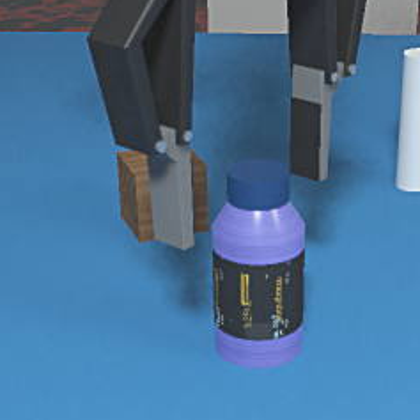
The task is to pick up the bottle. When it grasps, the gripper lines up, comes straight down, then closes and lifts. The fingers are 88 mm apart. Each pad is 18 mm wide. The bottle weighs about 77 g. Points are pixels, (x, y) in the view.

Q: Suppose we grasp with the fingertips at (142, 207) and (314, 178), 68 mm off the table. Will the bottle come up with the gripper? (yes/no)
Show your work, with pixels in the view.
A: Way in: clear.
Between the pads: nothing. They close 4 mm to the side of it.
Answer: no
